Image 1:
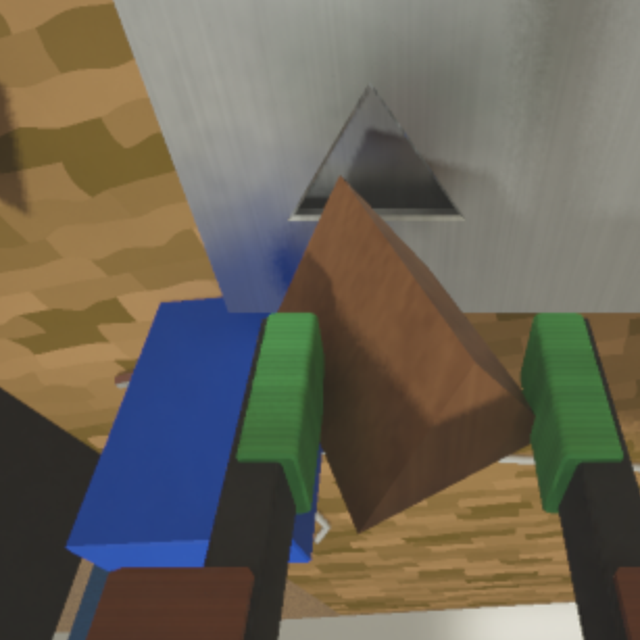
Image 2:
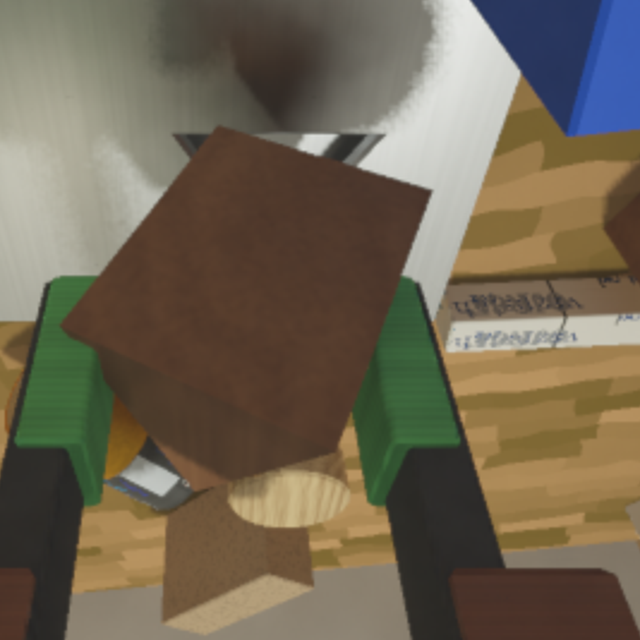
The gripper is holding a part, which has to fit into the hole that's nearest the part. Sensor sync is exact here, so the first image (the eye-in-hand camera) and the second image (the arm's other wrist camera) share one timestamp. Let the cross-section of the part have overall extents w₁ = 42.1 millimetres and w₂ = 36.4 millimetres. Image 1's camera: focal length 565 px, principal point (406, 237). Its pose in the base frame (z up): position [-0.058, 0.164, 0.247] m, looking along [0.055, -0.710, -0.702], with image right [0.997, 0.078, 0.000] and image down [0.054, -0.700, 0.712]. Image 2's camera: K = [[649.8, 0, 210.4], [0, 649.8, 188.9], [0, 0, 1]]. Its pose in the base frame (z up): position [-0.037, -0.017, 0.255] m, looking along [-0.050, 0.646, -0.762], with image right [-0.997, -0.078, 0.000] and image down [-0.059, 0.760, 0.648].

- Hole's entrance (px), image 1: (375, 180)
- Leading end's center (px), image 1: (349, 260)
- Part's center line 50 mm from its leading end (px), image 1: (459, 438)
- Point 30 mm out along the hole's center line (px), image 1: (369, 274)
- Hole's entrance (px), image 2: (275, 181)
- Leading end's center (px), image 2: (313, 201)
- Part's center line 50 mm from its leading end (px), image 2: (195, 414)
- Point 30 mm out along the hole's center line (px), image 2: (286, 280)
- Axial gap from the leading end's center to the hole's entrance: 17.5 mm
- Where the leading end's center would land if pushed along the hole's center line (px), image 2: (303, 148)
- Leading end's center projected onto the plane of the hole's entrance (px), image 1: (354, 209)

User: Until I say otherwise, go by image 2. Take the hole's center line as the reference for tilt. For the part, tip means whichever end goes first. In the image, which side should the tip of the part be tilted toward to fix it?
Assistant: Left

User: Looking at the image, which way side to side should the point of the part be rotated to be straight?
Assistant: Left

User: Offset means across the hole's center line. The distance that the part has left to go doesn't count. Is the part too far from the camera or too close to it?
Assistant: Too close to the camera, by 8.0 mm.

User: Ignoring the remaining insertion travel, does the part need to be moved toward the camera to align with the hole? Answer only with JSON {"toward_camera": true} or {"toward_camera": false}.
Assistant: {"toward_camera": false}

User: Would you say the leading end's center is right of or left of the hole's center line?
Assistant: Right
